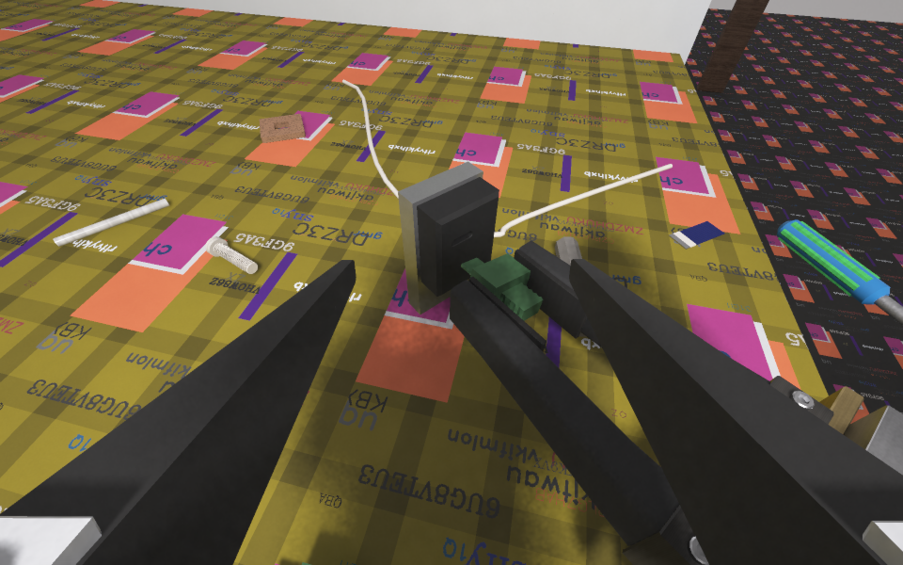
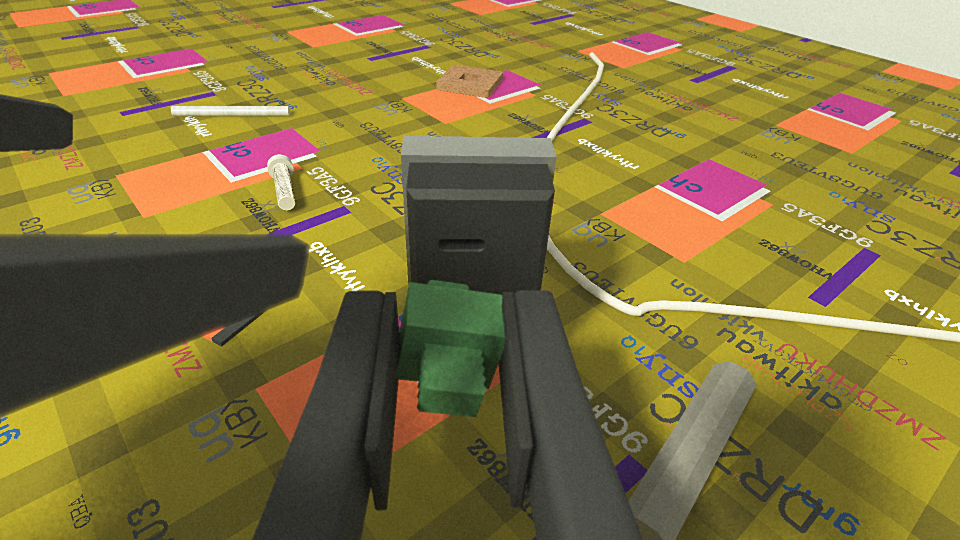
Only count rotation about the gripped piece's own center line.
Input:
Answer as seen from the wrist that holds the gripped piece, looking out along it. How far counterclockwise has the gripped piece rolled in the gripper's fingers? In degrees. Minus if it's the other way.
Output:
-11
